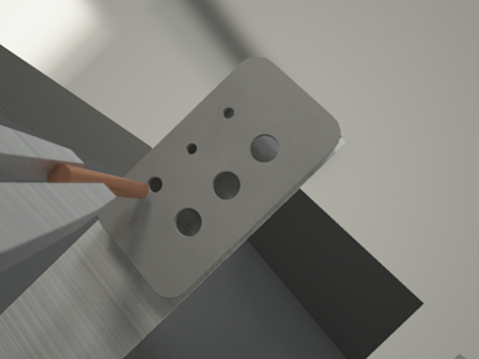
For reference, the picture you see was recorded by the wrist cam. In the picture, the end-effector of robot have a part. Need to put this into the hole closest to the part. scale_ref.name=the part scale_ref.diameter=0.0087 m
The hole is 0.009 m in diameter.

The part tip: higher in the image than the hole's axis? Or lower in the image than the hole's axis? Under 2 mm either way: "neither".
lower
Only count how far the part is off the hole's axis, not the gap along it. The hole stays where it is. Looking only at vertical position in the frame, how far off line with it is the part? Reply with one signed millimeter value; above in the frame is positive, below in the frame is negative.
-5 mm
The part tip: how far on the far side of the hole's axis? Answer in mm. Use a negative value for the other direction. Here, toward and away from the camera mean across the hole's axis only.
3
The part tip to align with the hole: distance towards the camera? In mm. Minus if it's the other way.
3
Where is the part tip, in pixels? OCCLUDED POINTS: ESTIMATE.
(140, 190)
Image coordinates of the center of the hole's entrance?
(154, 184)
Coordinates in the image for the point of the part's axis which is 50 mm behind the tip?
(63, 177)
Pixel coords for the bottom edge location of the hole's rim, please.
(152, 192)
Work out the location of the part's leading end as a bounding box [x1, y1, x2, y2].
[132, 182, 148, 199]
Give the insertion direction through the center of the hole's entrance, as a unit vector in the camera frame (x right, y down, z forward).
[0.13, 0.12, 0.98]
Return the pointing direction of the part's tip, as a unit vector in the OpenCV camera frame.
[0.13, 0.12, 0.98]
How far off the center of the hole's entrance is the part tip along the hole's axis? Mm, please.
7 mm
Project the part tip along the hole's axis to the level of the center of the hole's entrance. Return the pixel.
(147, 192)
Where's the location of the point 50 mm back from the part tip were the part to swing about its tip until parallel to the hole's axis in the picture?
(63, 177)
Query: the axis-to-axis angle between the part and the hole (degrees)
0°
